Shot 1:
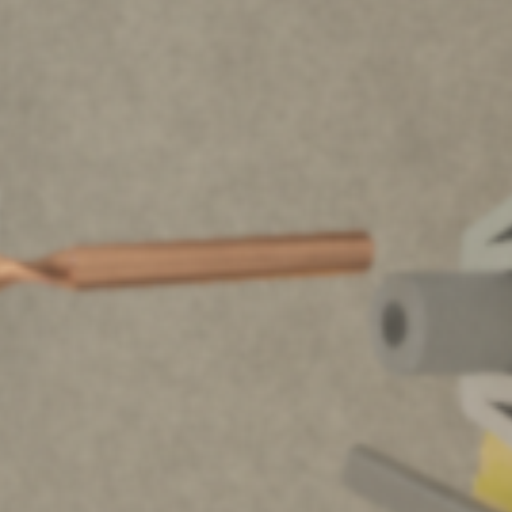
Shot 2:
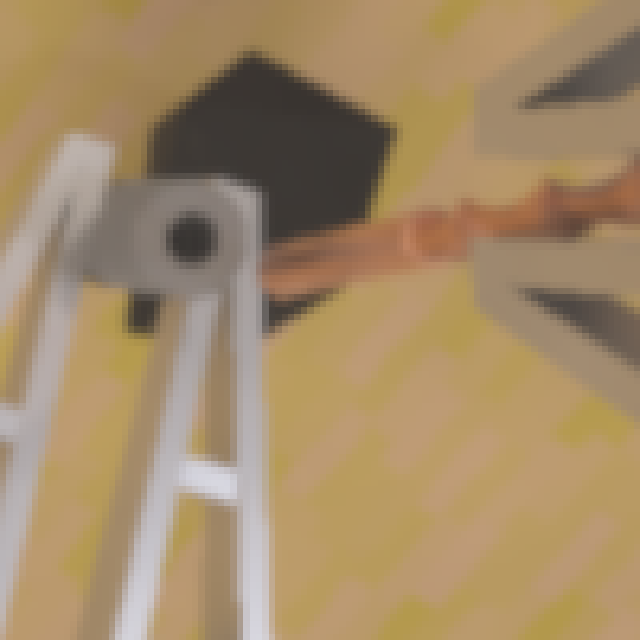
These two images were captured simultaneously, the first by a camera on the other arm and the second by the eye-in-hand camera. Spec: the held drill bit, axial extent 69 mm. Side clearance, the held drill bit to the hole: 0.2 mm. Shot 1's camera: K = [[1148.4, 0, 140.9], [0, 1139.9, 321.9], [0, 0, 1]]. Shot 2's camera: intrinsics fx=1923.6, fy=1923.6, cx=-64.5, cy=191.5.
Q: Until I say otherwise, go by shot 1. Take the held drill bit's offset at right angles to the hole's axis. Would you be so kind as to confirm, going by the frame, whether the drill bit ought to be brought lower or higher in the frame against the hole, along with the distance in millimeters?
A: Lower, 7.6 mm

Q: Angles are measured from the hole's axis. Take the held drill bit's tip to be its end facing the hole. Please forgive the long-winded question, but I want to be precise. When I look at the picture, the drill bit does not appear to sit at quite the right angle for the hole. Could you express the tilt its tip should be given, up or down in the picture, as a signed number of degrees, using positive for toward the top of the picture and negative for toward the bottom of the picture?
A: -3°

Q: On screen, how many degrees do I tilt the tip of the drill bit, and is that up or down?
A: 3°, down

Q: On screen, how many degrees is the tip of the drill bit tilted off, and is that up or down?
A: 3°, up

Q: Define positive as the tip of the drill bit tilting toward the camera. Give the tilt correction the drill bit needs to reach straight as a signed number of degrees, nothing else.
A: -7

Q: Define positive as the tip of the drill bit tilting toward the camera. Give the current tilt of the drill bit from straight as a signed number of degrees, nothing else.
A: 7

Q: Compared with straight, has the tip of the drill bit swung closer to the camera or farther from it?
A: closer
